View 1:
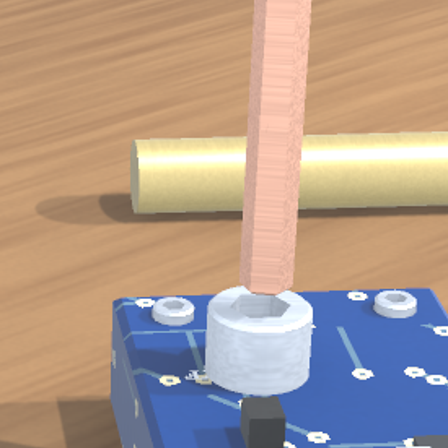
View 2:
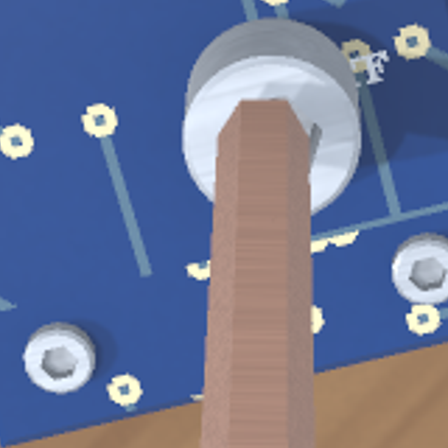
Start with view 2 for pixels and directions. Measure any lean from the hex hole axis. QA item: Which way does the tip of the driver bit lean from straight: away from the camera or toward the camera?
The tip leans 2° toward the camera.

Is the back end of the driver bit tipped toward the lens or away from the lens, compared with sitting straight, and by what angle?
Away from the lens, 2°

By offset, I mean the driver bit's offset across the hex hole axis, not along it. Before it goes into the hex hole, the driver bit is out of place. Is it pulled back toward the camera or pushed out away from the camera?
Pulled back

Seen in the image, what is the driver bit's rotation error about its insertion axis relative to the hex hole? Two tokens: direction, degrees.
clockwise 16
